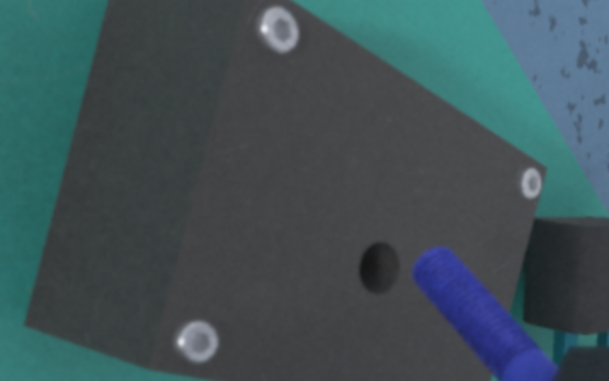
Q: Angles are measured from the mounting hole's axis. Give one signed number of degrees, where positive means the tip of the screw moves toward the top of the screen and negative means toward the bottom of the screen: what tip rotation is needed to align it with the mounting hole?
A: -28
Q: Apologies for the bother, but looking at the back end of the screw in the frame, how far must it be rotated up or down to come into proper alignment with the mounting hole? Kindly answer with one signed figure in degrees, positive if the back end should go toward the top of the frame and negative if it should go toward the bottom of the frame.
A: +28°
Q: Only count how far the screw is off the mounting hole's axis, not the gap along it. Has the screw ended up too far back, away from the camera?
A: No
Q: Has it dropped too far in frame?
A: No
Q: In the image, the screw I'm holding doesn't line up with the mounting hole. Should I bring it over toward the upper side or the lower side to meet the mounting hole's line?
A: lower
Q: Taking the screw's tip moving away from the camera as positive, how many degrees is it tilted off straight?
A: 6°
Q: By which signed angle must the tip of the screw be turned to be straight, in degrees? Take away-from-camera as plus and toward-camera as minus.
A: -6°
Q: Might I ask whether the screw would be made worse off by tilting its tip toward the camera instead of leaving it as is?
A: No
